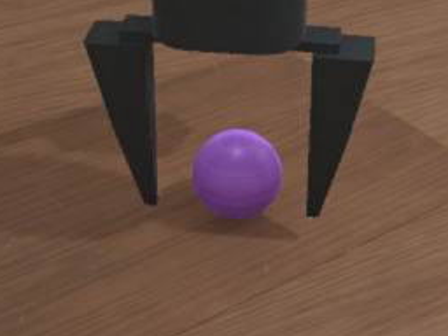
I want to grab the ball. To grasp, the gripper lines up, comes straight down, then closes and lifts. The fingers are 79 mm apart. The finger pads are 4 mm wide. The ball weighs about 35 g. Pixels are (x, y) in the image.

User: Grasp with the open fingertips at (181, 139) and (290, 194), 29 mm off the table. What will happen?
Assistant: It's held firmly, and lifts cleanly.
